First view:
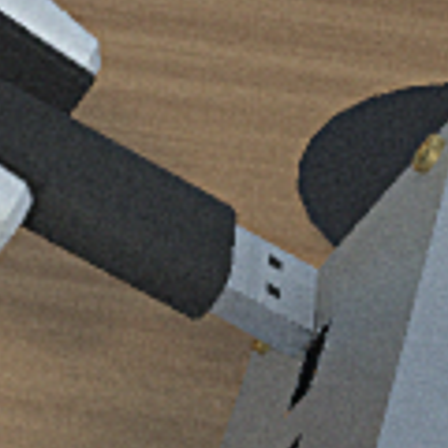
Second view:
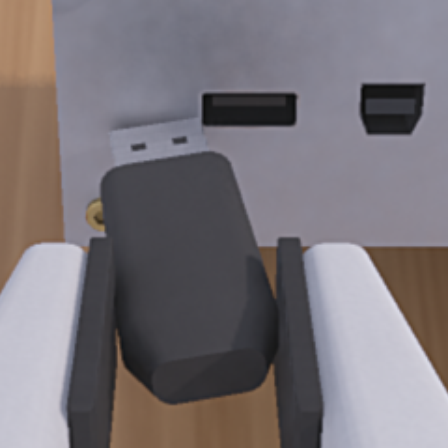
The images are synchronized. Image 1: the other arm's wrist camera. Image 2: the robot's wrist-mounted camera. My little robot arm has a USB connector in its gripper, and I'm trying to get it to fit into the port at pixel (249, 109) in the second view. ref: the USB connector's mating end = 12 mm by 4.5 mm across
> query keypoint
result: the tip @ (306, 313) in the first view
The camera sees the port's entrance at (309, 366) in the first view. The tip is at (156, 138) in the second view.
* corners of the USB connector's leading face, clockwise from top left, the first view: (318, 268), (315, 333), (294, 359), (297, 294)
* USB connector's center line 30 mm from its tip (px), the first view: (81, 189)
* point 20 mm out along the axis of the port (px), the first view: (159, 265)
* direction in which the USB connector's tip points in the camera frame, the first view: [0.85, 0.50, 0.15]
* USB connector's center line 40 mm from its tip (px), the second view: (197, 319)
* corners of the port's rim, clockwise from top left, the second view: (201, 92), (297, 92), (296, 126), (201, 126)
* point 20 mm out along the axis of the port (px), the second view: (255, 186)
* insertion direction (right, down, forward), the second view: [0.00, -0.45, 0.89]
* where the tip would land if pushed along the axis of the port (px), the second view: (156, 135)
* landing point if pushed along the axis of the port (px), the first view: (313, 318)
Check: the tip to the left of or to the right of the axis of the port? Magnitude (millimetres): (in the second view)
left, 12.1 mm
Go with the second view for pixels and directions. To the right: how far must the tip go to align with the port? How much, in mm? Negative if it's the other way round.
12.1
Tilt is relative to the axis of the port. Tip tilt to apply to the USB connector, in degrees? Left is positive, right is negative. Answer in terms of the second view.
-8°
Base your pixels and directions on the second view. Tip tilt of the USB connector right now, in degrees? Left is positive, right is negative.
+8°
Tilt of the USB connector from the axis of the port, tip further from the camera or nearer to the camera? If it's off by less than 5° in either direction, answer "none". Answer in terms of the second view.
none
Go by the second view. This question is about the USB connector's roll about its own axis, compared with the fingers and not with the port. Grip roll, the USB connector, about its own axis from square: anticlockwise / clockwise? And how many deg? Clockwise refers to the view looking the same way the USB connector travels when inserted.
anticlockwise, 6°
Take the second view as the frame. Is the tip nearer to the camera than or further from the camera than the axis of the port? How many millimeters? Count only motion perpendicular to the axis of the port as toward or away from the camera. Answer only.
further, 3.6 mm
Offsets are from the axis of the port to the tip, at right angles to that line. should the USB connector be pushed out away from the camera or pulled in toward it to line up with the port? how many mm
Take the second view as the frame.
pulled in toward the camera, 3.6 mm
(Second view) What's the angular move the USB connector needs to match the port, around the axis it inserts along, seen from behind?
6 degrees clockwise
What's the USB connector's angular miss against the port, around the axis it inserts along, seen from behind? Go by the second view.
6 degrees counterclockwise
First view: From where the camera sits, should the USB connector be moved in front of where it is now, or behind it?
in front
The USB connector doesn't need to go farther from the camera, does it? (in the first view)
No, it doesn't.
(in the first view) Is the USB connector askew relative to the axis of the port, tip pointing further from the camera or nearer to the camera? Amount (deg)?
further, 6°
